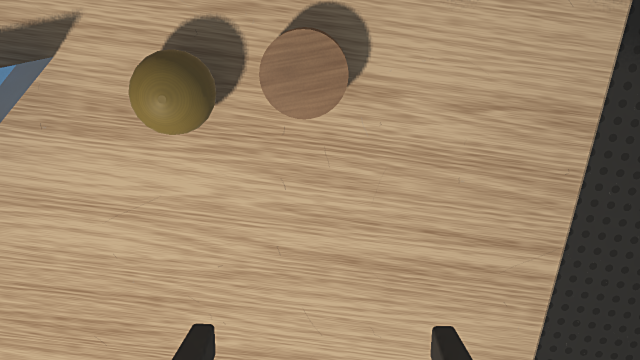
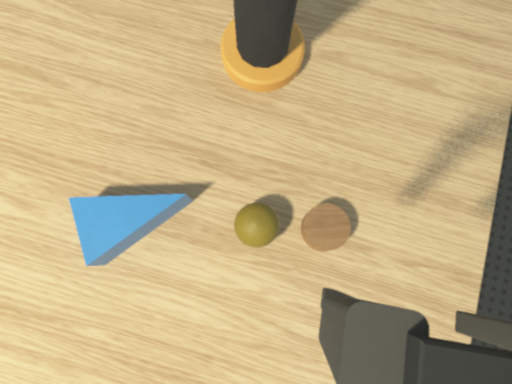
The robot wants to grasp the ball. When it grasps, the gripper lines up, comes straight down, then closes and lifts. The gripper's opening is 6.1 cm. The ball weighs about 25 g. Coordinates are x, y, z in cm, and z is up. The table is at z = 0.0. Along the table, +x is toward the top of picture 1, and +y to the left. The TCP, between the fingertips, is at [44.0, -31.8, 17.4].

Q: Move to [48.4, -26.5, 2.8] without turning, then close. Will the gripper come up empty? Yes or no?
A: Yes

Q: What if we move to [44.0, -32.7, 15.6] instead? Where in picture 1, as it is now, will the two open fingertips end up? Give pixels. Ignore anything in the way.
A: [252, 308] and [449, 310]

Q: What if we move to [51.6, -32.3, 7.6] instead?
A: [261, 41] and [413, 42]
